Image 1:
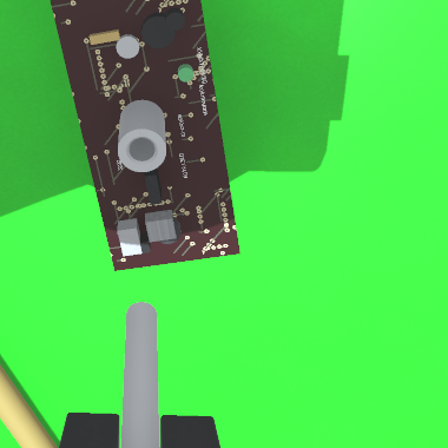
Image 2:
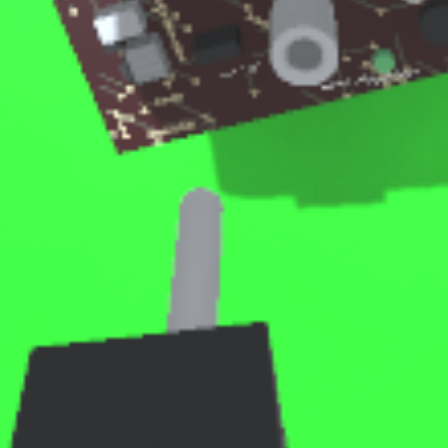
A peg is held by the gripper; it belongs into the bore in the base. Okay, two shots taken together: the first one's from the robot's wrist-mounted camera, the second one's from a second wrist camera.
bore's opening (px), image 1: [141, 150]
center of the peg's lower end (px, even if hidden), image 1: [141, 311]
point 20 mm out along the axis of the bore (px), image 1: [141, 198]
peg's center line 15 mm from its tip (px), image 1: [141, 371]
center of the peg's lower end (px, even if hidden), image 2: [201, 202]
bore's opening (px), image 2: [304, 56]
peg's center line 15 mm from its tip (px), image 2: [195, 281]
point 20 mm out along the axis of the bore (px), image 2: [307, 124]
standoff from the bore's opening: 36.5 mm
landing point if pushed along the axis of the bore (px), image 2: [218, 65]
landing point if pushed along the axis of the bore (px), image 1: [142, 205]
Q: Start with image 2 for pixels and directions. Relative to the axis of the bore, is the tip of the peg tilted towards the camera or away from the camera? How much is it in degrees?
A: 0°
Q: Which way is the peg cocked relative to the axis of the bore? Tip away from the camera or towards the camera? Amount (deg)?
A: 0°
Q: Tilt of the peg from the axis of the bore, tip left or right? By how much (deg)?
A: 1° left
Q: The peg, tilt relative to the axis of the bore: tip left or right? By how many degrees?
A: 1° left
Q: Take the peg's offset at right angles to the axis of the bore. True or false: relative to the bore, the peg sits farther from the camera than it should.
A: True
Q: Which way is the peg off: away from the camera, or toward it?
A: away
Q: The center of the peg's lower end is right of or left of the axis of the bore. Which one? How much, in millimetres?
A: 13.7 mm left
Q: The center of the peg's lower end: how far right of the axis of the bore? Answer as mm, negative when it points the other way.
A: -13.7
